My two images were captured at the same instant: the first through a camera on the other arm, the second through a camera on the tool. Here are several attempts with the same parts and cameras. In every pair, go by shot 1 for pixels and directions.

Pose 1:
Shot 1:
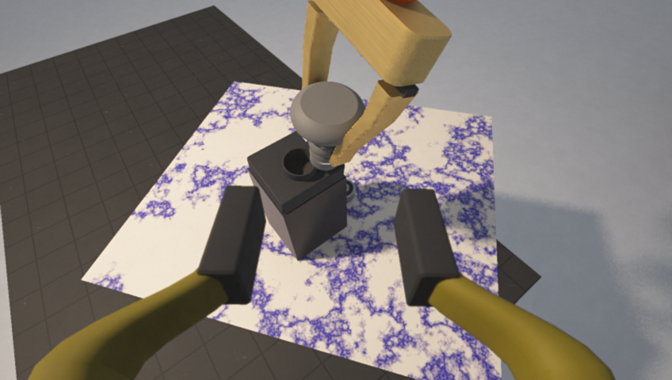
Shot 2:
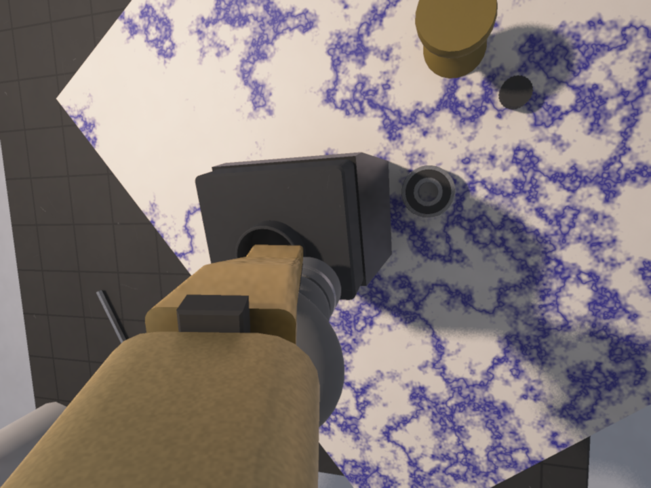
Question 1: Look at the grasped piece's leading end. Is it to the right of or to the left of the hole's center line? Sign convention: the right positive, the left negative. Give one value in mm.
23.5

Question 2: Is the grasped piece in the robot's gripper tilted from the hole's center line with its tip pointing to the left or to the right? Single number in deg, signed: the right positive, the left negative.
0.0

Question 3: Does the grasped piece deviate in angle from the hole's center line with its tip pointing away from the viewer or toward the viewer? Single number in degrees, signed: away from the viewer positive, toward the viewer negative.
0.0

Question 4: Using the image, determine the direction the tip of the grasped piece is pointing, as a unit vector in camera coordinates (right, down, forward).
[-0.07, 0.48, 0.88]

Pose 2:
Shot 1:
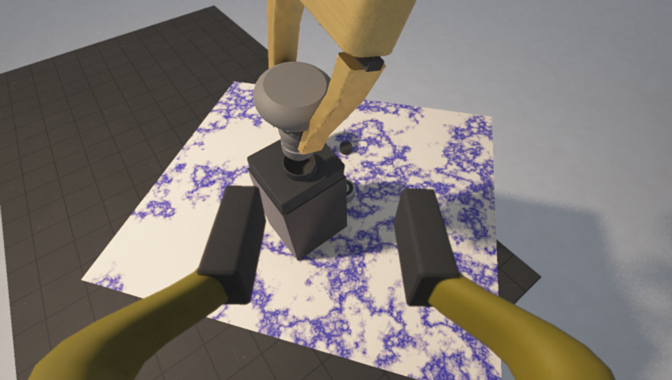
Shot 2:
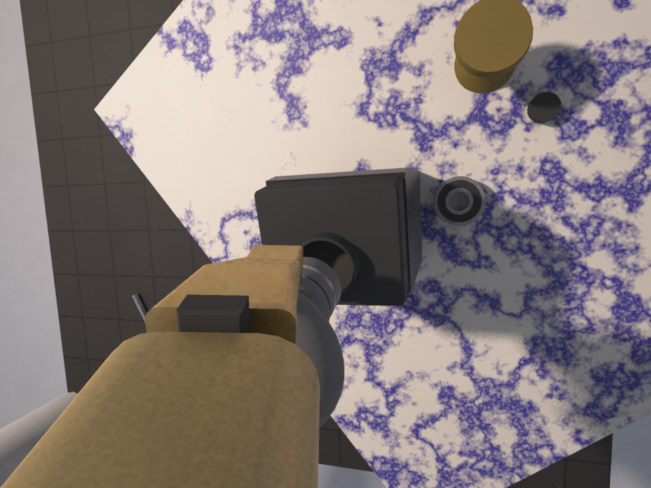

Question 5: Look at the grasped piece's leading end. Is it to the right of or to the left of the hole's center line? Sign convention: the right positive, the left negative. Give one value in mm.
-0.1

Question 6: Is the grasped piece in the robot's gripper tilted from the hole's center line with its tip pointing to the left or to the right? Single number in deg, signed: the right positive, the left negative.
0.1

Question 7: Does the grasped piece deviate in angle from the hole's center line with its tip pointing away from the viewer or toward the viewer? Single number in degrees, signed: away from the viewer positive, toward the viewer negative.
0.0

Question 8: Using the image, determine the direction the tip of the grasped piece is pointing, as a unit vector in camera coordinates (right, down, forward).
[-0.07, 0.48, 0.88]
